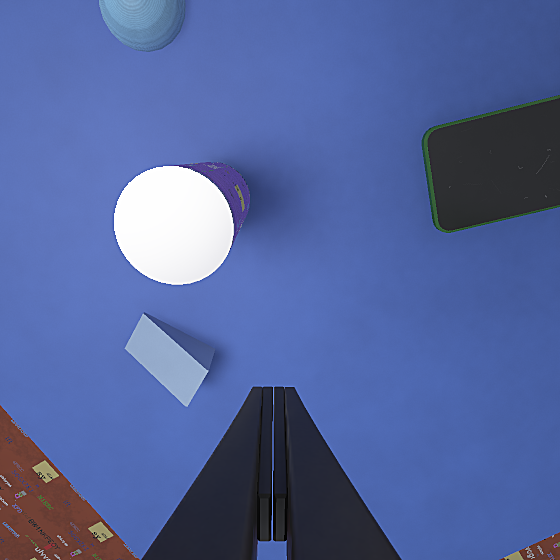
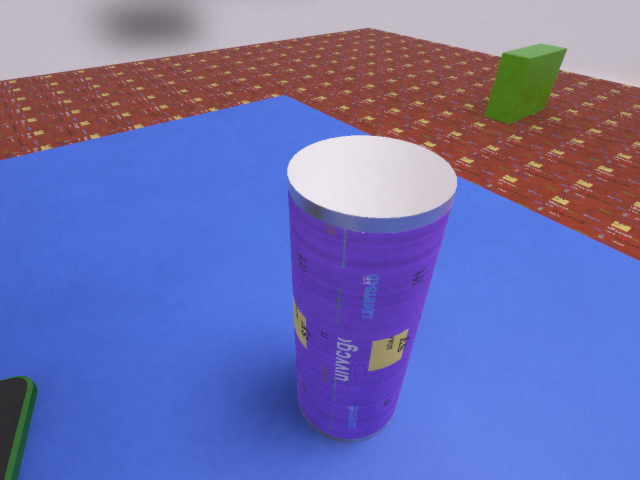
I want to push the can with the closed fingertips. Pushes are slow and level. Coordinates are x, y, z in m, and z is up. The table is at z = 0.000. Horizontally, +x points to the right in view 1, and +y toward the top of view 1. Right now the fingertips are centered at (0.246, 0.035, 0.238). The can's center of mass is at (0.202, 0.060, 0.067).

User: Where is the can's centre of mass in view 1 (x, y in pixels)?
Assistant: (199, 209)

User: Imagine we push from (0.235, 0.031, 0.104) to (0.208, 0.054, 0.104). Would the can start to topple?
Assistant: Yes.
